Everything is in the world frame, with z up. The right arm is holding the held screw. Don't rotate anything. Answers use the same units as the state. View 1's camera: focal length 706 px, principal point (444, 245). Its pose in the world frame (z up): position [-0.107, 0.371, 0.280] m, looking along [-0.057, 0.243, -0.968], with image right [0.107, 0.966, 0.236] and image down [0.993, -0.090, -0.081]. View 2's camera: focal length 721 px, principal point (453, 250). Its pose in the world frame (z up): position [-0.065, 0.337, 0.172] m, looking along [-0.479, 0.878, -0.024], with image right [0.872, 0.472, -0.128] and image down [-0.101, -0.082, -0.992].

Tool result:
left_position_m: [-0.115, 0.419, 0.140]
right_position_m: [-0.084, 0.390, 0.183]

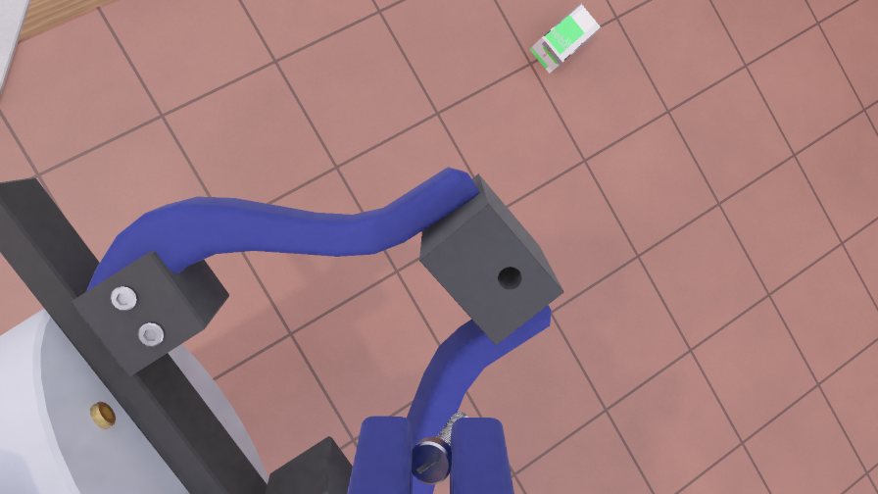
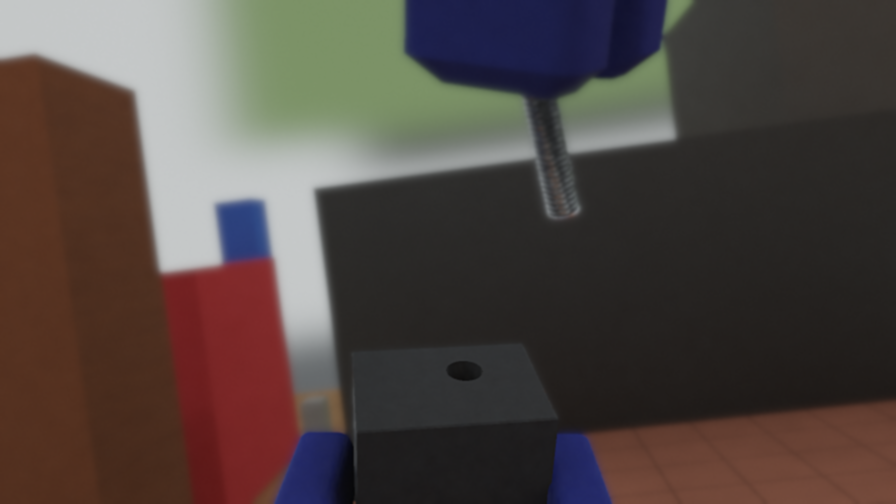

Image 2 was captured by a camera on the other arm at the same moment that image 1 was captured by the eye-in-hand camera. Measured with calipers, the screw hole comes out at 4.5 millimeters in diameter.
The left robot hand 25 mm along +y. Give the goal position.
[-0.115, 0.444, 0.140]
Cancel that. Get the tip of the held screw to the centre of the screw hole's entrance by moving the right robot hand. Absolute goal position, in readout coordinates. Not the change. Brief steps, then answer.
Now at [-0.084, 0.390, 0.183]
Move by [-0.021, 0.017, -0.017]
x: -0.084 - 0.021 = -0.105
y: 0.390 + 0.017 = 0.407
z: 0.183 - 0.017 = 0.166
So: [-0.105, 0.407, 0.166]
